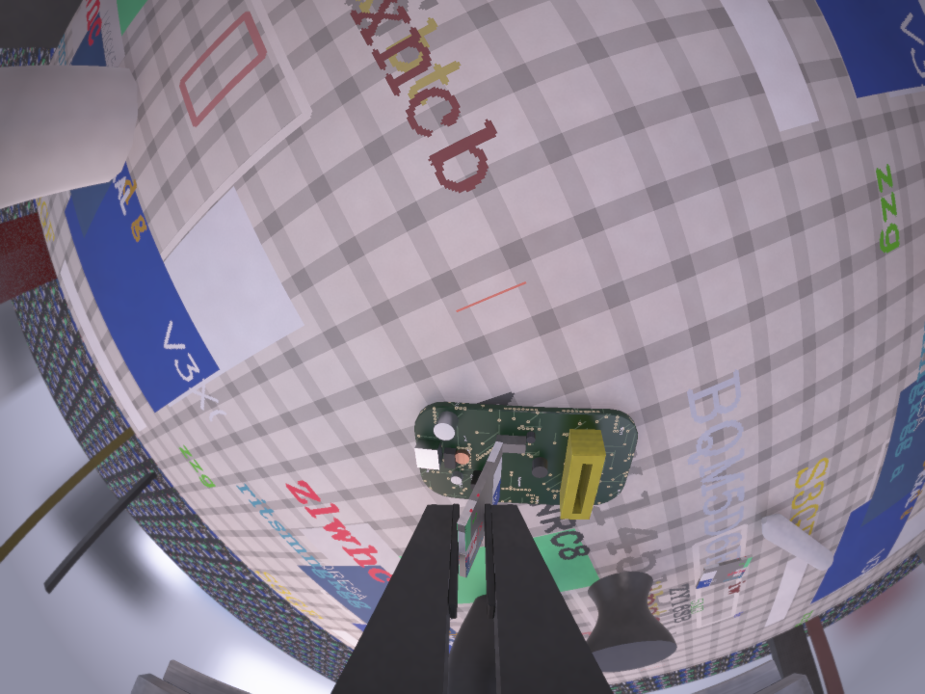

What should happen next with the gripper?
Tilt the grasped object's tail end 10° to the right, pivoting on its leading end. Move the grasped object 27 mm to the right and 18 mm further from the camera. Then slide it straight in.
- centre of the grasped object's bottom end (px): [497, 471]
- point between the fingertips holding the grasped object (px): [472, 512]
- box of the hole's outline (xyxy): [572, 463, 592, 513]
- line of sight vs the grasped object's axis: 45°
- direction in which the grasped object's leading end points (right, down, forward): [0.32, -0.37, 0.87]
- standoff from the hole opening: 8 mm
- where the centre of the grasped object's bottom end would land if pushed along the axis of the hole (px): [500, 454]
